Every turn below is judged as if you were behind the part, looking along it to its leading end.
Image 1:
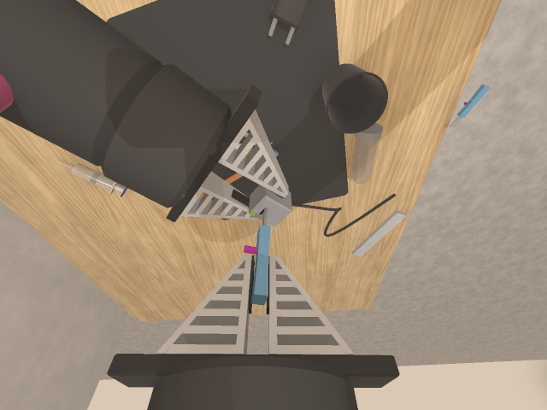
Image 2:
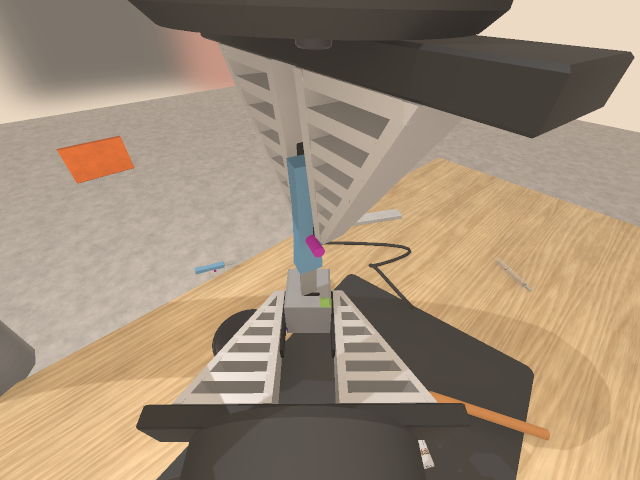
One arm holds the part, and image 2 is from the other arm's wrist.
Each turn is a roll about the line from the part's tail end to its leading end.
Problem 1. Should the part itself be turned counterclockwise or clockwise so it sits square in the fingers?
counterclockwise
